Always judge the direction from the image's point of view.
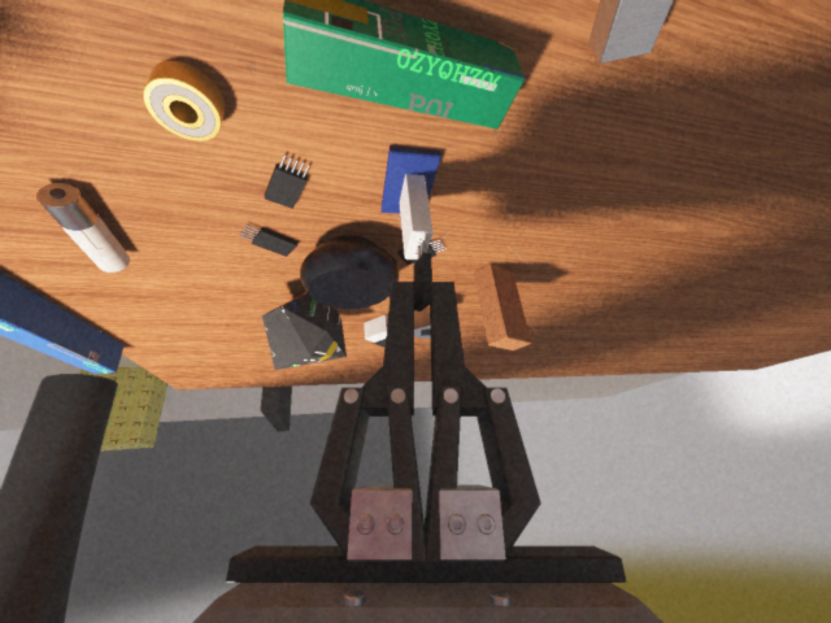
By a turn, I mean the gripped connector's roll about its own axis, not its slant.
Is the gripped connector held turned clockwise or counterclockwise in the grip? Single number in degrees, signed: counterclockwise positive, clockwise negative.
-17
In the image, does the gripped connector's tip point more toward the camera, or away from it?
Away
